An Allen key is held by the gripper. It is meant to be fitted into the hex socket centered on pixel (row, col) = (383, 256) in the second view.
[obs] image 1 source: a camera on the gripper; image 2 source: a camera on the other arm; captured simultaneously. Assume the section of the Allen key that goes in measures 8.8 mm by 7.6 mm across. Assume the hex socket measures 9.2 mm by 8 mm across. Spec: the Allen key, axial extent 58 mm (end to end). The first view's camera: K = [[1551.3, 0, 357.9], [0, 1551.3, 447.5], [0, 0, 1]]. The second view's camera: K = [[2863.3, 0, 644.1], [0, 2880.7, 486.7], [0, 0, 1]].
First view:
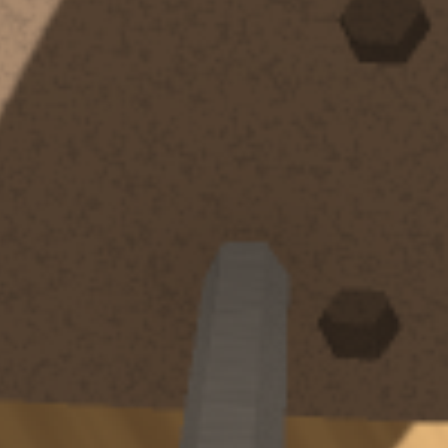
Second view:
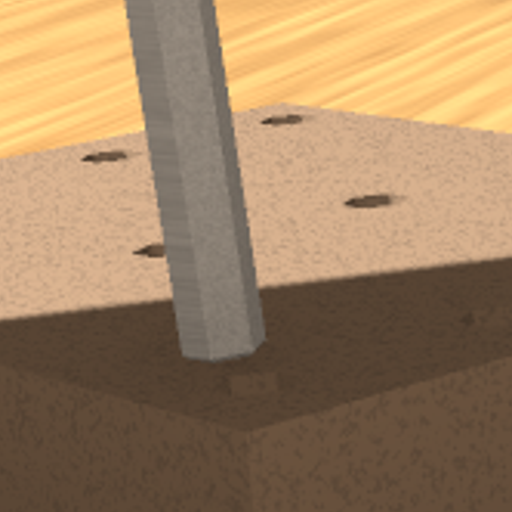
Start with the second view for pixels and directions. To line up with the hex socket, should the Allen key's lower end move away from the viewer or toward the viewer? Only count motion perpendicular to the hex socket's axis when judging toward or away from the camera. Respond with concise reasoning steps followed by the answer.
The second view: leading end at (225, 351), hex socket at (256, 383)
The first view: leading end at (246, 274), hex socket at (359, 324)
Let g be the gap along the axis, d the offset away from the second view's camera, and s the offset to the right in the second view
s ≈ -2.8 mm
In the second view it looks 3.6 mm out along the axis: 0.97 g + 0.25 d = 3.6
In the first view it looks -6.7 mm out along the axis: 0.37 g - 0.66 d - 0.65 s = -6.7
Solving: g = 0.3 mm, d = 13.1 mm
So: Toward

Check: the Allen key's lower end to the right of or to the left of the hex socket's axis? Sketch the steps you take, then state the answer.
Leading end at (225, 351), hex socket at (256, 383)
Gap along the axis ≈ 0.3 mm
Pushed straight in, it lands at (225, 355)
Its miss has a component of 27.8 px to the left
Scale that way ≈ 10.03 px/mm
Offset = 27.8 / 10.03 = 2.8 mm
So: Left

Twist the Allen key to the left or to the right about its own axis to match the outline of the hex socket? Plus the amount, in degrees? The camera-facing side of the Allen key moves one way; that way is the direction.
Left, 6°

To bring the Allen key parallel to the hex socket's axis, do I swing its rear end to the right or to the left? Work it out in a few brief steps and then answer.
Leading end at (225, 351)
30 mm back along its center line: (179, 61)
If it were straight, that would be at (193, 58)
The difference has a component of 14.5 px to the left
At about 10.16 px/mm, that's 14.5 / 10.16 = 1.4 mm
Its rear end leans asin(1.4 / 30) = 3° that way, so its leading end points to the right
So: Right

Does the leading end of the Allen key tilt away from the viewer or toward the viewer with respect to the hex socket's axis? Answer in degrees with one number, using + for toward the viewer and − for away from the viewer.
-1
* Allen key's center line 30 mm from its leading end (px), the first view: (235, 405)
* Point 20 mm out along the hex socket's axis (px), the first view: (369, 401)
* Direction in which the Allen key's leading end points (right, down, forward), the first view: [-0.03, -0.48, 0.88]
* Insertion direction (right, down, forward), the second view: [0.06, 0.95, 0.29]
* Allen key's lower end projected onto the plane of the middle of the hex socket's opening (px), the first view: (246, 273)

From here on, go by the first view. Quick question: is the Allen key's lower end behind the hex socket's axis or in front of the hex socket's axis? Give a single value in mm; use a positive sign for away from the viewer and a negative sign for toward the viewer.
-6.2

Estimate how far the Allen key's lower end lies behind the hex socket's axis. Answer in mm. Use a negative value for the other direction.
-6.2
